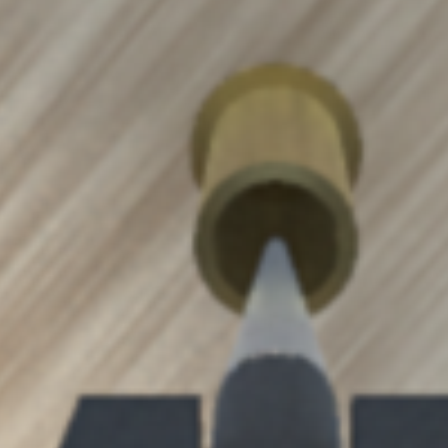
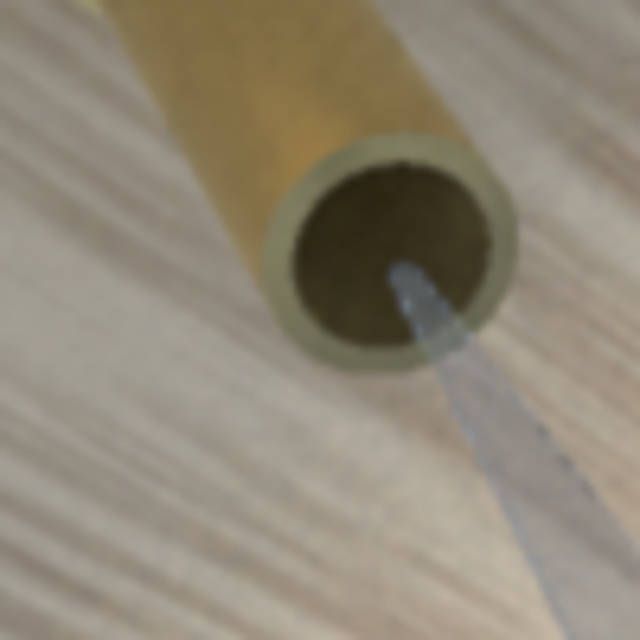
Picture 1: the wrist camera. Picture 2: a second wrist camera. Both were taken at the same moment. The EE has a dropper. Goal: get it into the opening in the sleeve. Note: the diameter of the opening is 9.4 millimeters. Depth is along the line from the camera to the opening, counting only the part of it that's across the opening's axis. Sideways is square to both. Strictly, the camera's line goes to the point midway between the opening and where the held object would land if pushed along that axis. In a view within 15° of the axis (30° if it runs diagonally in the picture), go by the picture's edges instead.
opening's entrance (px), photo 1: (276, 243)
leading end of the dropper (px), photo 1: (276, 248)
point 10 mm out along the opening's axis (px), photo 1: (276, 272)
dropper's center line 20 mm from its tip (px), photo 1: (276, 310)
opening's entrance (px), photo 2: (392, 257)
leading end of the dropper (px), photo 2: (403, 274)
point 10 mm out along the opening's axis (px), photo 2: (460, 364)
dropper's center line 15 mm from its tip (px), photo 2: (510, 443)
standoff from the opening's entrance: 2 mm
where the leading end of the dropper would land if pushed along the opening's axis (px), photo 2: (392, 257)
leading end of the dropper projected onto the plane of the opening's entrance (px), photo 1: (276, 243)
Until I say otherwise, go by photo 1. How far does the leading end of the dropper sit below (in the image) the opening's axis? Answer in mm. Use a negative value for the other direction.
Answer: 0
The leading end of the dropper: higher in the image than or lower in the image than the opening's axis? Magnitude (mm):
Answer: 0 mm
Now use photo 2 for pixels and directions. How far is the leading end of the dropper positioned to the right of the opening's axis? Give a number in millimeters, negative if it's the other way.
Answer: 0
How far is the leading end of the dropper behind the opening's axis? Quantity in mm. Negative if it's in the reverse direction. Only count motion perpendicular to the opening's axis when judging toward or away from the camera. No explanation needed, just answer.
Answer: 0
